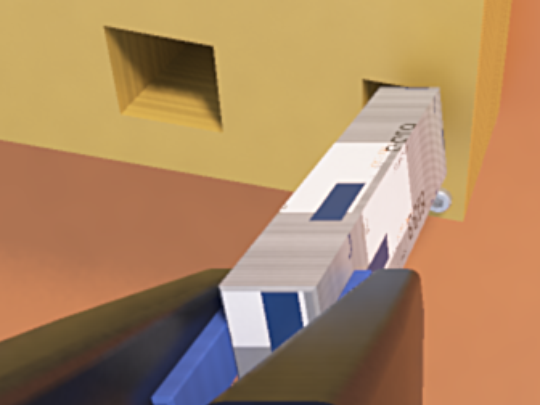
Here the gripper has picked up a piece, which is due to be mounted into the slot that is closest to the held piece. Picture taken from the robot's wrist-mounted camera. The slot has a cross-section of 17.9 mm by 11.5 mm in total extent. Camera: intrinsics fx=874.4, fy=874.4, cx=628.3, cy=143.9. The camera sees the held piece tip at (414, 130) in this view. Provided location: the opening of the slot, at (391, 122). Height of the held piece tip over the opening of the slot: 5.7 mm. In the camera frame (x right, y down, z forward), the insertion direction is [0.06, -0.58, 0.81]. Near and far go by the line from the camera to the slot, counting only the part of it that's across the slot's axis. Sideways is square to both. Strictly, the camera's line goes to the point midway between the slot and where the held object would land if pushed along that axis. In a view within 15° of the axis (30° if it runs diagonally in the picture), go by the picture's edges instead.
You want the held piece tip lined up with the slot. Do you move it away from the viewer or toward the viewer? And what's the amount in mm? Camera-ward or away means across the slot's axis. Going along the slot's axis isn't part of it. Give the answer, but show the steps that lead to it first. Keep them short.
Tip at (414, 130), slot at (391, 122)
Gap along the axis ≈ 5.7 mm
Pushed straight in, it lands at (422, 113)
Its miss has a component of 21.0 px toward the viewer
Scale that way ≈ 4.09 px/mm
Offset = 21.0 / 4.09 = 5.1 mm
Answer: away, 5.1 mm

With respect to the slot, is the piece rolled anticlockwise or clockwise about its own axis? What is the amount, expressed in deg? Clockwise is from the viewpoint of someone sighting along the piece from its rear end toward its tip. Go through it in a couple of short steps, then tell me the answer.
Across its tip, its midline runs from (388, 130) to (441, 130)
Matched to the slot, that would run from (388, 125) to (441, 135)
So it's rolled about 11° anticlockwise
Answer: anticlockwise, 11°

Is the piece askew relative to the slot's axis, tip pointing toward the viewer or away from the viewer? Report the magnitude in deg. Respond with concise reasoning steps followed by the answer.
If it were straight, the piece would be seen about 38° from end-on
It's seen about 25° from end-on
Its rear end leans 38 - 25 = 13° toward the viewer, so its tip points away from the viewer
Answer: away, 13°

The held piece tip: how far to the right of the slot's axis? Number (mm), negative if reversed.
4.5
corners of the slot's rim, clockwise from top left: (362, 78), (423, 89), (419, 163), (362, 153)
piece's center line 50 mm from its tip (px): (330, 267)
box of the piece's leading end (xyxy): [383, 89, 444, 170]
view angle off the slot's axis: 39°
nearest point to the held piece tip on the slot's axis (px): (383, 139)
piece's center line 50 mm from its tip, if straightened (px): (323, 331)
